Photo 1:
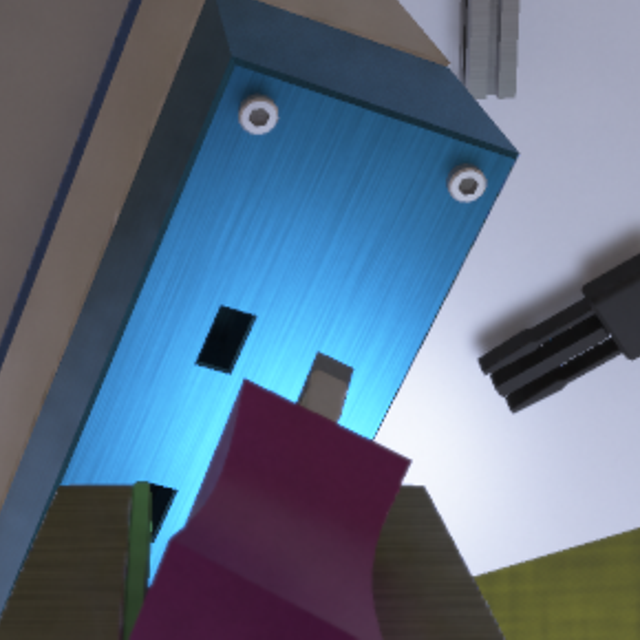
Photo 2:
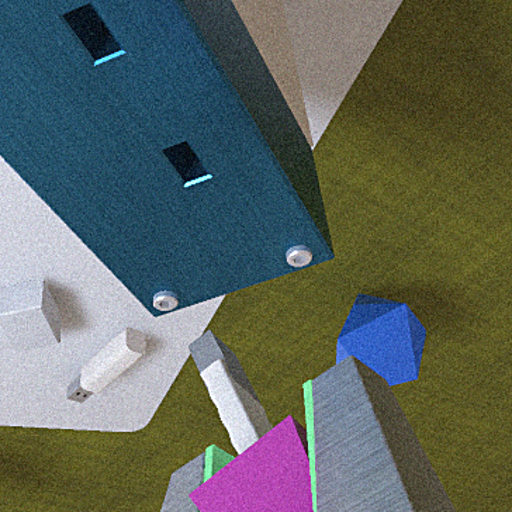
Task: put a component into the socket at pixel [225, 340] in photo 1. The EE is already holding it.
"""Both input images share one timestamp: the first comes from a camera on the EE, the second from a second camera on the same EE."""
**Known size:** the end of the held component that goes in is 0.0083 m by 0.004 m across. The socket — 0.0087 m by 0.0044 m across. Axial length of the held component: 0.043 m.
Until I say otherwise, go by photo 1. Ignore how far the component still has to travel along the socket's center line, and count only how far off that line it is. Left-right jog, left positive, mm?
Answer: 9.7 mm
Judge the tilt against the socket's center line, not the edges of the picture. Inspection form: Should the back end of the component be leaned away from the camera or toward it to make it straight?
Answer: The back end should be leaned 12.4° away from the camera.
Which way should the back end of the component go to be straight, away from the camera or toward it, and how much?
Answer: Away from the camera, 12.4 degrees.
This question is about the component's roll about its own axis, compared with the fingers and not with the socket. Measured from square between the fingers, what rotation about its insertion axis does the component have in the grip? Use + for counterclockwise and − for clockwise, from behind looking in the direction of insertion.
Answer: -19.8°
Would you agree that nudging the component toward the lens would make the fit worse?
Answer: Yes
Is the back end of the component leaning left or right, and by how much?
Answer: Left, 17.8°
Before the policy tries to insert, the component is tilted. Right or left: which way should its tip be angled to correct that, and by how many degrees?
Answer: Left, 17.8 degrees
